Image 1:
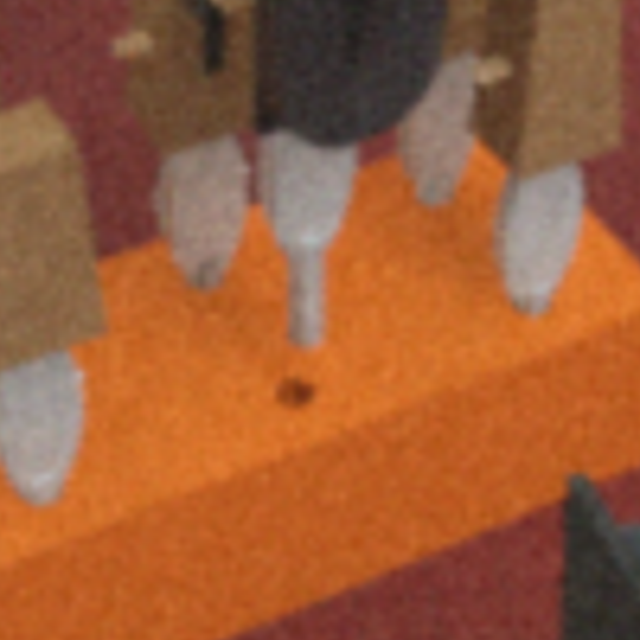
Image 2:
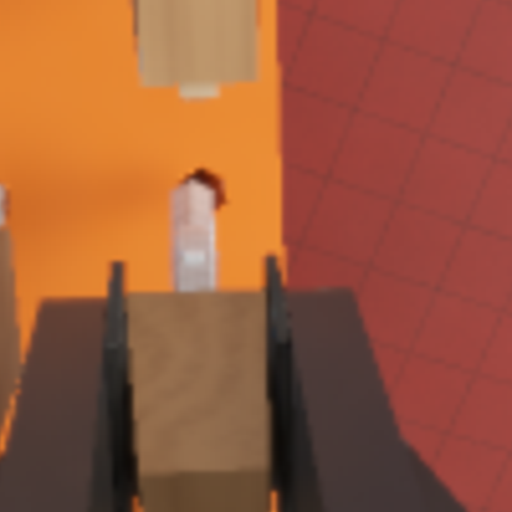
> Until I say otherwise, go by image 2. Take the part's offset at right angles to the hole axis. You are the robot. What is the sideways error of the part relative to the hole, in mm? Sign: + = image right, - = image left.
-1.0 mm

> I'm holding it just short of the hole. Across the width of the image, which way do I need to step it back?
To the right.

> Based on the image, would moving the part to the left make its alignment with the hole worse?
Yes

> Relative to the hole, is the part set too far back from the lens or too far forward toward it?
Too far forward toward the lens, 1.7 mm.

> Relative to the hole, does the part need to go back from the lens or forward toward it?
Back from the lens, 1.7 mm.
